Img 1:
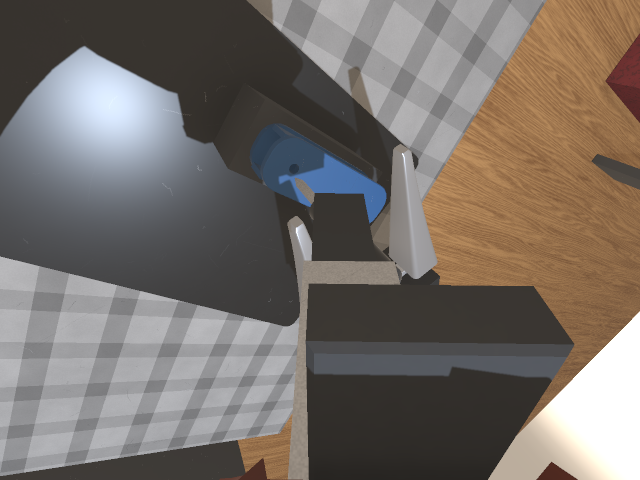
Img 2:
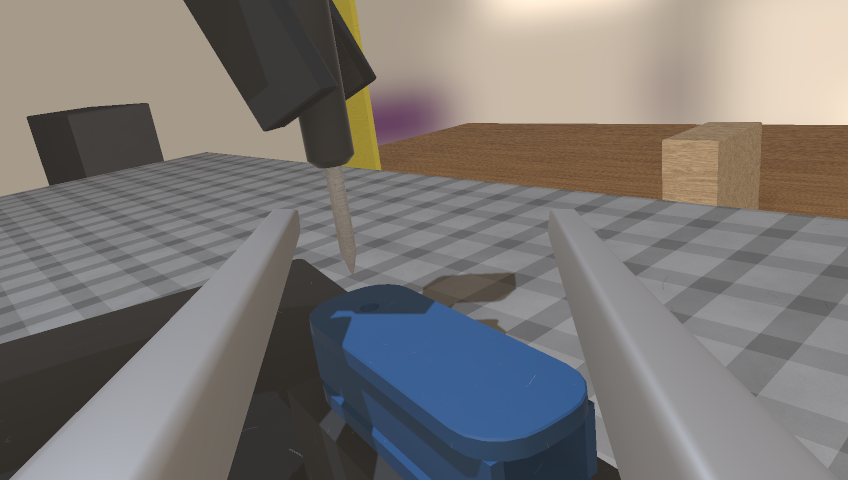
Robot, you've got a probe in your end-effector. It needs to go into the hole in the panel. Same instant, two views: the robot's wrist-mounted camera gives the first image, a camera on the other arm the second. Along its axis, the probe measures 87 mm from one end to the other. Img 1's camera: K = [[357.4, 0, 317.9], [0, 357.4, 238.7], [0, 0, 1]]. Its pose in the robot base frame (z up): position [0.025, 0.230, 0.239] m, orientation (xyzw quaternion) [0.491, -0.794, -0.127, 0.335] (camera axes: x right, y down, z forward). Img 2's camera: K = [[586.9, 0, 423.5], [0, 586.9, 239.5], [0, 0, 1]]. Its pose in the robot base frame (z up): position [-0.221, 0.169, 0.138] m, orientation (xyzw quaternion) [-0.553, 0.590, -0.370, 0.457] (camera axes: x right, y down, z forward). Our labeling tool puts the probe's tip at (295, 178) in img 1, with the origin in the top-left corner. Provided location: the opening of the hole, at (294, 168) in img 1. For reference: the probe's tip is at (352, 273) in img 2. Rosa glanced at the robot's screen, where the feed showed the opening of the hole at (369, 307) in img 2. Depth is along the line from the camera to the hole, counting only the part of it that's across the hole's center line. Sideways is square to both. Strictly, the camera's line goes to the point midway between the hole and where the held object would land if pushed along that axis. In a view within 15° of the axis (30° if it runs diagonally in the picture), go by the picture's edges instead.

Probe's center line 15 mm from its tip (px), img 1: (306, 191)
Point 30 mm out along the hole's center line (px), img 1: (316, 193)
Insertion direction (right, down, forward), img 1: [-0.41, -0.53, 0.74]
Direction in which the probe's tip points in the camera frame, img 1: [-0.41, -0.54, 0.74]
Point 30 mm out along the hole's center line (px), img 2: (351, 205)
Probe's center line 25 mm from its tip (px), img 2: (336, 186)
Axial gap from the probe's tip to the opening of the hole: 10.3 mm
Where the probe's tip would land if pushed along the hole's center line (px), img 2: (358, 307)
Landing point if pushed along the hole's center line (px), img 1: (288, 170)
